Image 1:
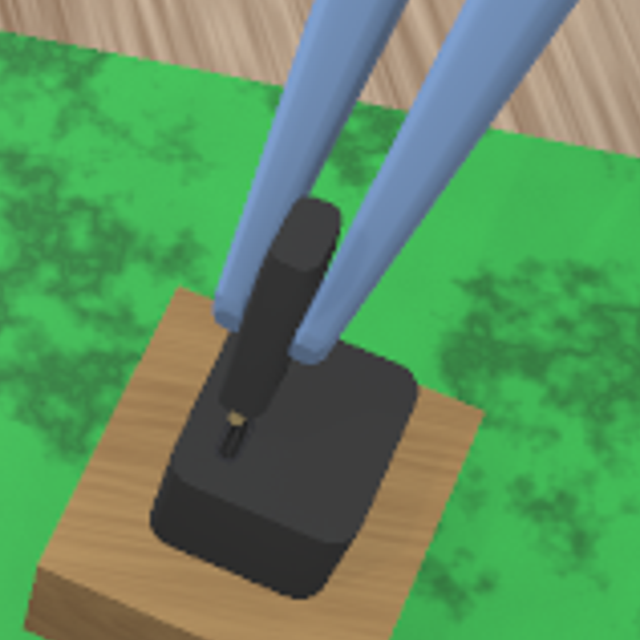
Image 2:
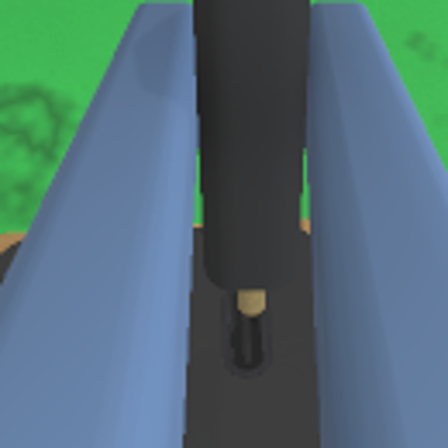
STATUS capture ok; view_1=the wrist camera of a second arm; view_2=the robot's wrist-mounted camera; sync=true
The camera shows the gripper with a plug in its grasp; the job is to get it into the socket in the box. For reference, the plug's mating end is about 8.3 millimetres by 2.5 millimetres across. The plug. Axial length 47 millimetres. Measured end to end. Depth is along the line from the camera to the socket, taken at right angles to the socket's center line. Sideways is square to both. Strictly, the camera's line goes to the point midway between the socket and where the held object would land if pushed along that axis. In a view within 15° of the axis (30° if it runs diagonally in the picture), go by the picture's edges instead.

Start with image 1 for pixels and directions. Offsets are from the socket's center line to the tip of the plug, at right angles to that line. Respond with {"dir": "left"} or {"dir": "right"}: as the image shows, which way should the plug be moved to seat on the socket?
{"dir": "right"}
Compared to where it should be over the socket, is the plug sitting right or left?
left
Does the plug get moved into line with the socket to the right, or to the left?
right
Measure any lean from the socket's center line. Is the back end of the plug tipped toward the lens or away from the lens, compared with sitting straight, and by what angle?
Toward the lens, 4°
